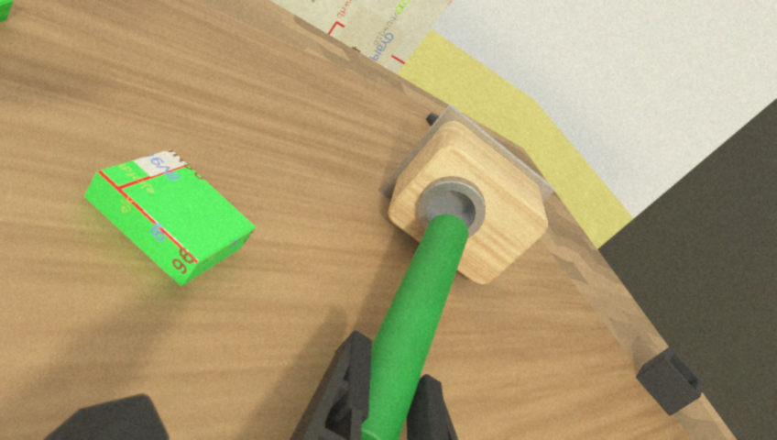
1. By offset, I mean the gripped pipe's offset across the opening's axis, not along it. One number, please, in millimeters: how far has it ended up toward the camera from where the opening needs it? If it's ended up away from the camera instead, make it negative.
-0.9 mm

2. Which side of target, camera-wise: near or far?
Far.

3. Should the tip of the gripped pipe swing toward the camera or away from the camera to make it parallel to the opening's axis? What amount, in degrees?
Away, 4°

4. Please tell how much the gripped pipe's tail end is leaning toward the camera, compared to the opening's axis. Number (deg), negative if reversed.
-4

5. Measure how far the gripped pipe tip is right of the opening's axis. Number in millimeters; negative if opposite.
-0.8

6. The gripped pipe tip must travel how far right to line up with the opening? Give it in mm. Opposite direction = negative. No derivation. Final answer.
0.8

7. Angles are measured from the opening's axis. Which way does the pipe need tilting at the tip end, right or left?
Left

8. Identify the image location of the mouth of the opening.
(451, 212)

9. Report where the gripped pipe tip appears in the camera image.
(447, 232)

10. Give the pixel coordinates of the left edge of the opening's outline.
(426, 211)

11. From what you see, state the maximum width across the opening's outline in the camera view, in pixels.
49 px

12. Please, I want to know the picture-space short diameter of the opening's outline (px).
43 px

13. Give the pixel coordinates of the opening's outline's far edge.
(449, 234)

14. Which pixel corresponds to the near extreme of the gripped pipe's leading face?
(448, 214)

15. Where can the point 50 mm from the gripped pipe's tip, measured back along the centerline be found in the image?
(414, 314)

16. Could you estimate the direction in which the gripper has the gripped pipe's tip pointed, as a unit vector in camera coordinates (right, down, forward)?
[0.30, -0.51, 0.81]

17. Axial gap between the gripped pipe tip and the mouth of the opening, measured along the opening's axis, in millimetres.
15.1 mm

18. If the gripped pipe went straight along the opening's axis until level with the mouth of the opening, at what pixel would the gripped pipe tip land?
(449, 214)

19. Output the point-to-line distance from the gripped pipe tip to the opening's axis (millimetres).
1.2 mm
